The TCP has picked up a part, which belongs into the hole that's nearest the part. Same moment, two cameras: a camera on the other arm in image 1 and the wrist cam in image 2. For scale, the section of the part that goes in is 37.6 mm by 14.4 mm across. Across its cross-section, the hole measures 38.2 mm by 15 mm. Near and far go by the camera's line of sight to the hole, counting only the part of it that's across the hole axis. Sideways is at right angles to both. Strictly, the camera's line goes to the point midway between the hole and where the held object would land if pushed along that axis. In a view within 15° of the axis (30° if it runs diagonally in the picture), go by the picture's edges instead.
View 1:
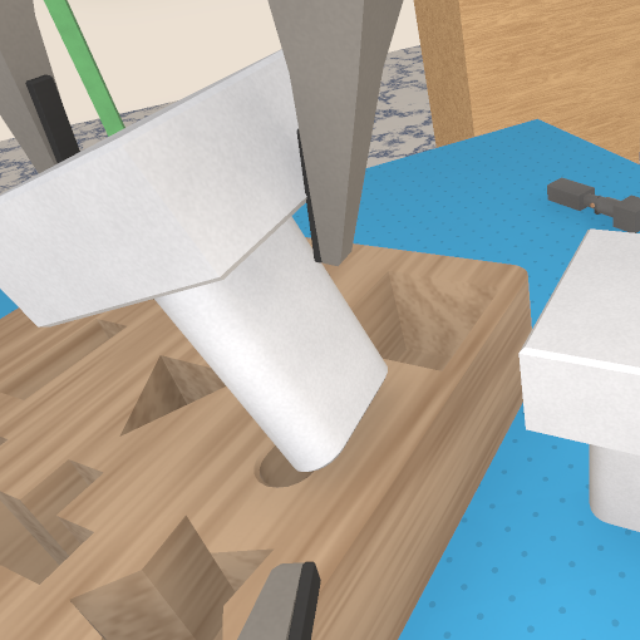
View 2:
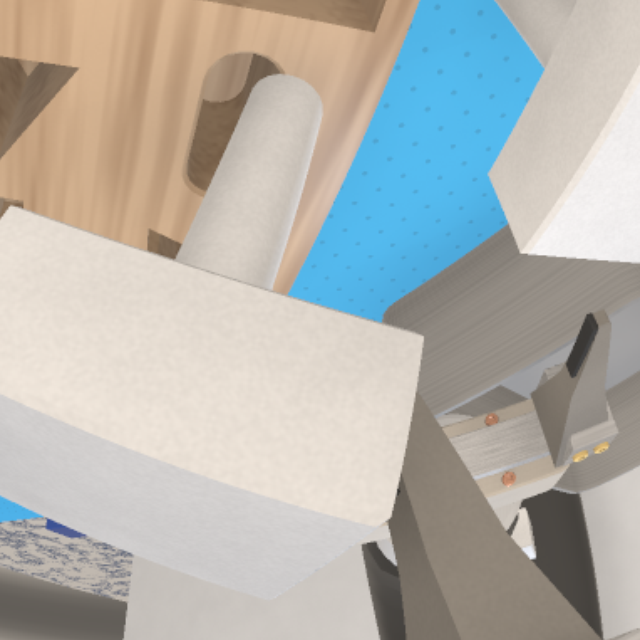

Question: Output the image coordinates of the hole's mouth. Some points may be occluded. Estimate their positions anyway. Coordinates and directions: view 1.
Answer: (317, 426)
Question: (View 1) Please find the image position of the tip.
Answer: (345, 415)
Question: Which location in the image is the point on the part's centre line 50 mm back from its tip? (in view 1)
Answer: (224, 247)
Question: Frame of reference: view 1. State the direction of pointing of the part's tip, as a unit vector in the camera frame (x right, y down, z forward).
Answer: [0.40, 0.77, 0.49]
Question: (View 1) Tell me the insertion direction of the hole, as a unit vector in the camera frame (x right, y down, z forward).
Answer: [0.11, 0.80, 0.59]
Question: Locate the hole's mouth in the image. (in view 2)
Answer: (232, 132)
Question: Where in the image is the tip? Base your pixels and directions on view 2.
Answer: (277, 147)
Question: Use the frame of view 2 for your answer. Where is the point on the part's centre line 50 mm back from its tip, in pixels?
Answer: (199, 353)
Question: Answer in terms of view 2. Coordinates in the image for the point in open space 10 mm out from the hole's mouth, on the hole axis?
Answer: (233, 164)
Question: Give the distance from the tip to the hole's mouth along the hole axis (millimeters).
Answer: 4.9 mm
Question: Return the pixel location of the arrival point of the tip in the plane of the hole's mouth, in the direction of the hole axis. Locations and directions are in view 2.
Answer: (275, 132)
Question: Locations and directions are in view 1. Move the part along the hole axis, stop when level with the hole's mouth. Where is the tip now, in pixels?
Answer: (350, 429)
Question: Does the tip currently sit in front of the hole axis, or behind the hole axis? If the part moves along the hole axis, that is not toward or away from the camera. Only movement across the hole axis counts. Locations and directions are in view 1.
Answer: in front
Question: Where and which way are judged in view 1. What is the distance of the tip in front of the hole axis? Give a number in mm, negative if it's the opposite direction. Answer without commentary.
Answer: 5.5
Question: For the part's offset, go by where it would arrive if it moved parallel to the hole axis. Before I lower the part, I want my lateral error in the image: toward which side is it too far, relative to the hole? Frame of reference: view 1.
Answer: The right.
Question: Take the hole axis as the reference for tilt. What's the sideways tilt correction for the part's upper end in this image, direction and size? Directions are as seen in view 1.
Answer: Right, 14°
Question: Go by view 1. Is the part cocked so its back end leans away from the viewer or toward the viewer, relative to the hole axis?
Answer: away
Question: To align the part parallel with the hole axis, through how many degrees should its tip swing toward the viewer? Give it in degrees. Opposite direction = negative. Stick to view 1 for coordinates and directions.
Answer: -11
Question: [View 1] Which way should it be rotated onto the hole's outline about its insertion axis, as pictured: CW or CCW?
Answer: CW
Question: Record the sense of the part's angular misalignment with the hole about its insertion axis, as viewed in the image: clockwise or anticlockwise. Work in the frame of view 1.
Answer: anticlockwise
